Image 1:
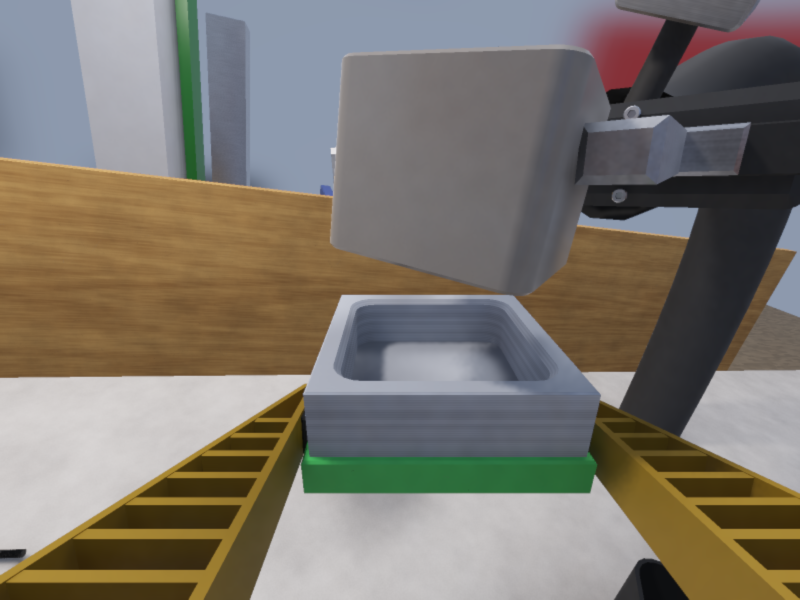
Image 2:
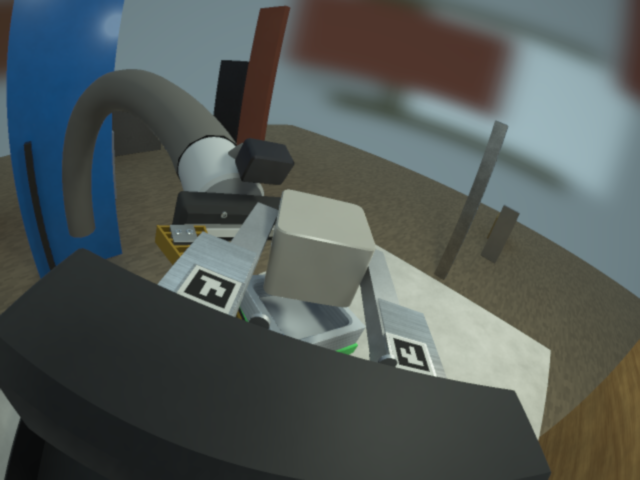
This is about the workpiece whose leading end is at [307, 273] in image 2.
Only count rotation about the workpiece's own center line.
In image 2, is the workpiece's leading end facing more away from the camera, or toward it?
Away
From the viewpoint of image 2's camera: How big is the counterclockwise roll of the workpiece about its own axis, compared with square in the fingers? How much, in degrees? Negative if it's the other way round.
6
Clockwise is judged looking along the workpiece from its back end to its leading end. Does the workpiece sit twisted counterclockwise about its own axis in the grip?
Yes
